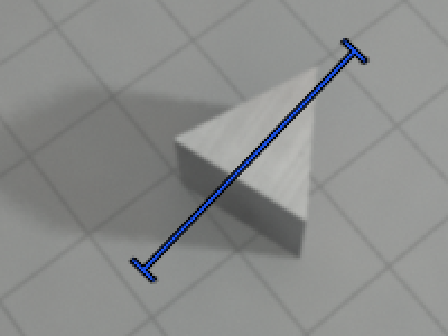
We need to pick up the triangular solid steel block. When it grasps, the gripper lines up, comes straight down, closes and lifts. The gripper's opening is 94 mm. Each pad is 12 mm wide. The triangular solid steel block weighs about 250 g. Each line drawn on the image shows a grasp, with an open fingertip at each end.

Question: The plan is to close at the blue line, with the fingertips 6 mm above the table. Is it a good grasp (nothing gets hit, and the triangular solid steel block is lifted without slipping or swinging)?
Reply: Yes
